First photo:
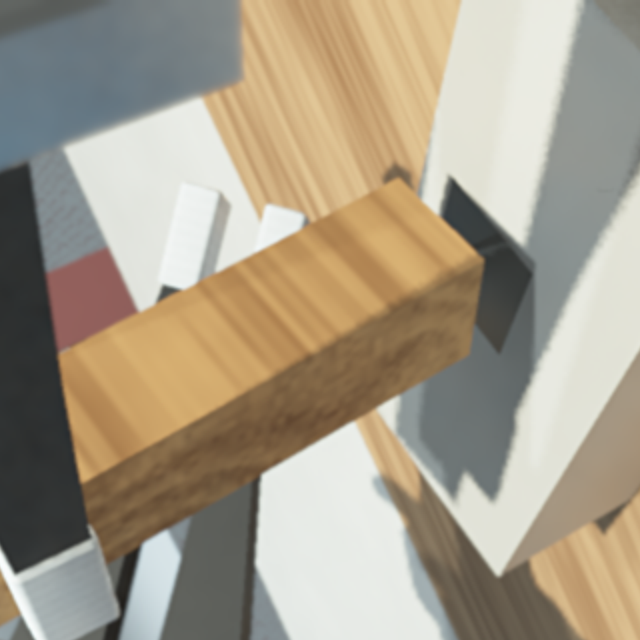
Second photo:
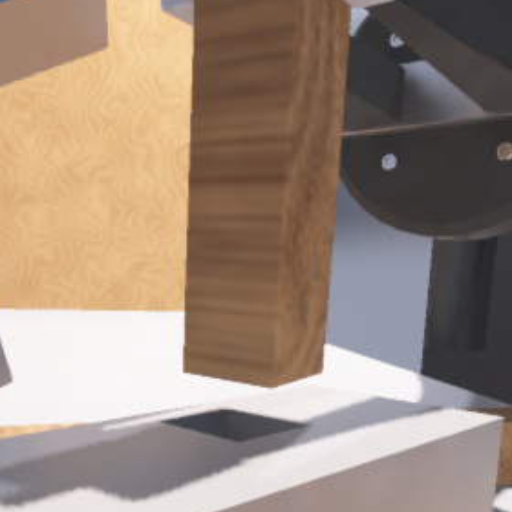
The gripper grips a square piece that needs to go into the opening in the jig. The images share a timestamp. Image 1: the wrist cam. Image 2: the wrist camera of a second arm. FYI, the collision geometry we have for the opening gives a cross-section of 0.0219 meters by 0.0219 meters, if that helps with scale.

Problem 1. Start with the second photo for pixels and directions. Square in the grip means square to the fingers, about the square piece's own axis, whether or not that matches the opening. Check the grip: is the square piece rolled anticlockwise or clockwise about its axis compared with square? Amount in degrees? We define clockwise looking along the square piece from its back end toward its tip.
0.1° clockwise

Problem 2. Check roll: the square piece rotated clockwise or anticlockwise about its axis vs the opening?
anticlockwise

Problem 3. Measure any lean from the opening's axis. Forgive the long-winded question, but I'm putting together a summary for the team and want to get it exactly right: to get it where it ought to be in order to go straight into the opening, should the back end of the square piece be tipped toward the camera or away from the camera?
Away

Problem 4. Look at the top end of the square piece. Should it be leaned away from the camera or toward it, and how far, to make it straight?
Away from the camera, 2.8 degrees

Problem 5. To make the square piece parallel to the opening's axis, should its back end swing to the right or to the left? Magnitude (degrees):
0.4° left

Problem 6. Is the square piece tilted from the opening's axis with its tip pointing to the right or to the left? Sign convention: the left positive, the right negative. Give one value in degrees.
0.4

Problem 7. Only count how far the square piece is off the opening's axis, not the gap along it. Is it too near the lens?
No

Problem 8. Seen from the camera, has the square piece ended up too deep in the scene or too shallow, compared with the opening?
Too deep

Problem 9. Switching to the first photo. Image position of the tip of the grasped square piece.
(435, 269)

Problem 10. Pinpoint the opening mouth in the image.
(477, 269)

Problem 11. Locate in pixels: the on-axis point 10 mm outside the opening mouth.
(429, 293)

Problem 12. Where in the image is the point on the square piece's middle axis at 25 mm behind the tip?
(306, 339)

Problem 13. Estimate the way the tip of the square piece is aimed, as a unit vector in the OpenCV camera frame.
[0.82, -0.51, 0.24]

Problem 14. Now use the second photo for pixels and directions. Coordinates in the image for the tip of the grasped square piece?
(253, 372)

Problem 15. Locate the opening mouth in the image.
(232, 423)

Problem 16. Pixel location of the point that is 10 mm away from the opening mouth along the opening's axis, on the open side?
(234, 375)

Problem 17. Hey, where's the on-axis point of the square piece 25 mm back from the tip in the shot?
(260, 251)

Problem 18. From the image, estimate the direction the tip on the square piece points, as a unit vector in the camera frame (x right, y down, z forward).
[-0.02, 0.97, 0.23]

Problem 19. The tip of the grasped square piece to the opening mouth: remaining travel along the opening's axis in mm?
10.0 mm

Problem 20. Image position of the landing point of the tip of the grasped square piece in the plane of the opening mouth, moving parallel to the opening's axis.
(251, 419)

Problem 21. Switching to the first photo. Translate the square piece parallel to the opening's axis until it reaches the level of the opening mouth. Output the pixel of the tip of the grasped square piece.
(485, 245)
